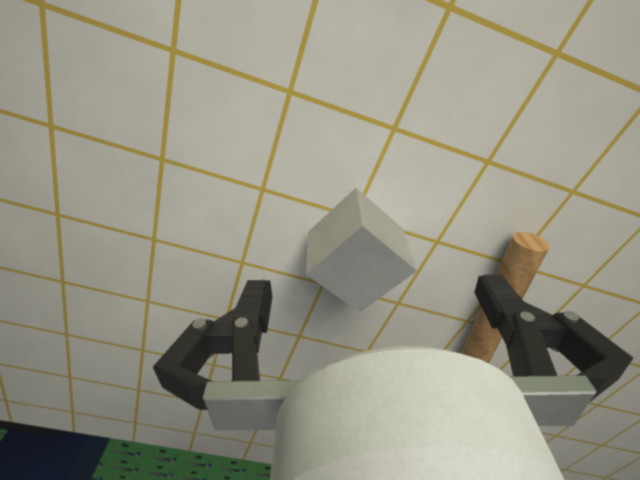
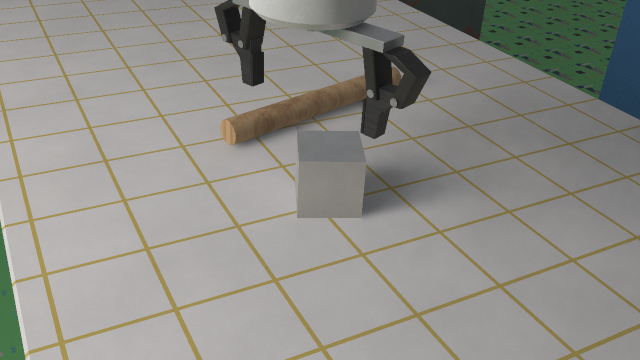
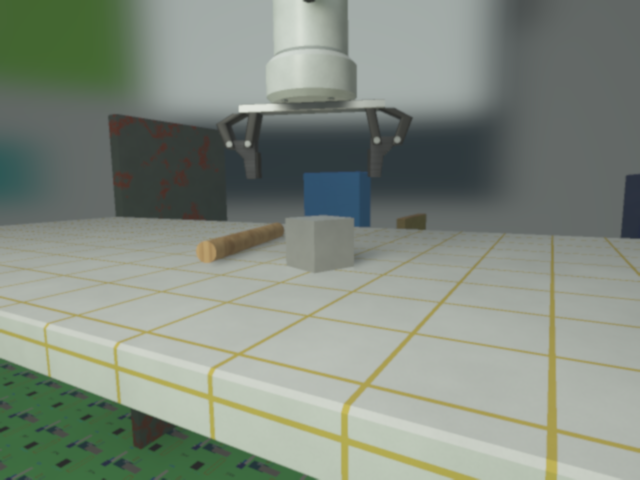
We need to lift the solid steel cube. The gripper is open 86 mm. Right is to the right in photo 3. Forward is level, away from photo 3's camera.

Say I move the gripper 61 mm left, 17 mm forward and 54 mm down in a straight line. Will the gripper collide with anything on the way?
Yes
